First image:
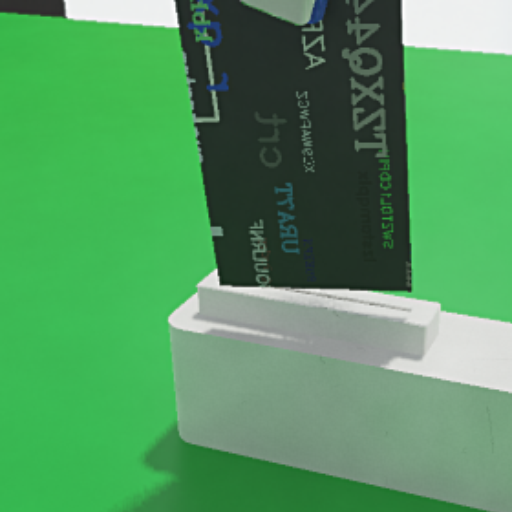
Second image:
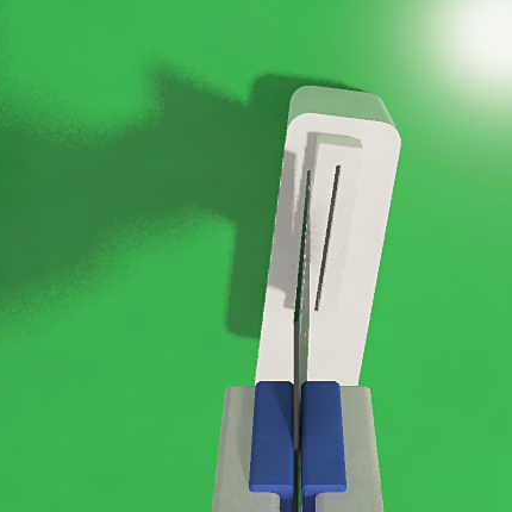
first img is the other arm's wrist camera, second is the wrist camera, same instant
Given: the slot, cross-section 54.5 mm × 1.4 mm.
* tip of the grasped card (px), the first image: [314, 288]
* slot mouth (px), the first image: [317, 294]
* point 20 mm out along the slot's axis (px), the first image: [317, 225]
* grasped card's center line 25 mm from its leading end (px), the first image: [305, 199]
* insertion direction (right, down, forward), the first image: [-0.02, 0.83, 0.55]
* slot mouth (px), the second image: [326, 241]
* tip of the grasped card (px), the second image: [308, 249]
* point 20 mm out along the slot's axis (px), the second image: [329, 274]
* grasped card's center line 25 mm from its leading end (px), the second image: [306, 288]
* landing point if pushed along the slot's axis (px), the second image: [308, 242]
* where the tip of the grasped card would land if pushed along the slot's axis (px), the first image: [314, 303]
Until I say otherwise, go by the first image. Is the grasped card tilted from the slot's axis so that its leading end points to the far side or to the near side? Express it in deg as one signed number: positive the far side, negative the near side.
1
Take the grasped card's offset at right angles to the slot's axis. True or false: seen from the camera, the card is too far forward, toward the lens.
True
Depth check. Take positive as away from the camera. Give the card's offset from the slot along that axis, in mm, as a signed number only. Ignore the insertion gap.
-6.1
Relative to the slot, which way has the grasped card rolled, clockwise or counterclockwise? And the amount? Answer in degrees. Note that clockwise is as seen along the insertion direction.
7° counterclockwise
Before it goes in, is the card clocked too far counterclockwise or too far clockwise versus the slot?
counterclockwise
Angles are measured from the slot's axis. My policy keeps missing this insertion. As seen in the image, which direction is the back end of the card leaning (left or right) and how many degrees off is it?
Left, 5 degrees
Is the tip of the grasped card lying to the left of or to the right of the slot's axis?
left
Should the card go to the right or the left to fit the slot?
It should go to the right.
